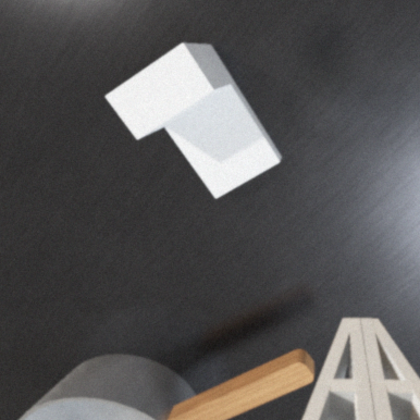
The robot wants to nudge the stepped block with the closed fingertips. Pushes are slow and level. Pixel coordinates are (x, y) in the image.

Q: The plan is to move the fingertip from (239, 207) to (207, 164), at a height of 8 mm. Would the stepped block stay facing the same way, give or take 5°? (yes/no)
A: no
